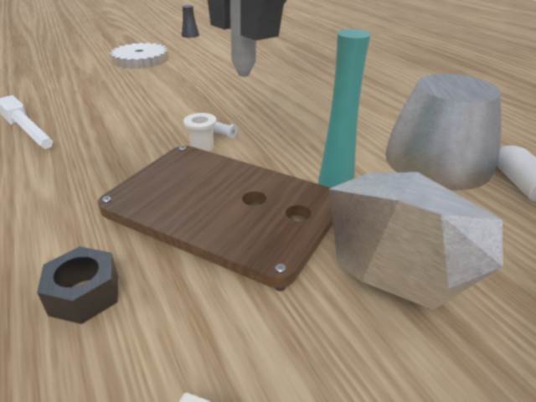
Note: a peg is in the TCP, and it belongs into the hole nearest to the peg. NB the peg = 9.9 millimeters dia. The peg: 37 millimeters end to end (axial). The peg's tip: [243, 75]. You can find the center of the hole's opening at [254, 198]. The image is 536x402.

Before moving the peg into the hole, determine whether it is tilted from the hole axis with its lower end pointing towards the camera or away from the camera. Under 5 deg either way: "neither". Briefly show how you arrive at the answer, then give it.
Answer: If it were straight, the peg would be seen about 71° from end-on
It's seen about 72° from end-on
Its upper end leans 72 - 71 = 1° away from the camera, so its lower end points towards the camera
Final answer: neither
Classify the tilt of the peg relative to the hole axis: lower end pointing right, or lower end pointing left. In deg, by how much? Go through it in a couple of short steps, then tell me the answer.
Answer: Lower end at [243, 75]
10 mm back along its center line: [243, 50]
If it were straight, that would be at [243, 50]
The difference has a component of 0.7 px right
At about 2.56 px/mm, that's 0.7 / 2.56 = 0.3 mm
Its upper end leans asin(0.3 / 10) = 2° that way, so its lower end points left
Final answer: left, 2 deg
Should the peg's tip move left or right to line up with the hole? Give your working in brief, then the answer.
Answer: Lower end at [243, 75], hole at [254, 198]
Gap along the axis ≈ 62.2 mm
Pushed straight in, it lands at [247, 199]
Its miss has a component of 7.1 px left
Scale that way ≈ 2.04 px/mm
Offset = 7.1 / 2.04 = 3.5 mm
Final answer: right
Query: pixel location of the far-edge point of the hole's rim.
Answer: [253, 191]
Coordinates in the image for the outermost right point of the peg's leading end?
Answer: [248, 75]
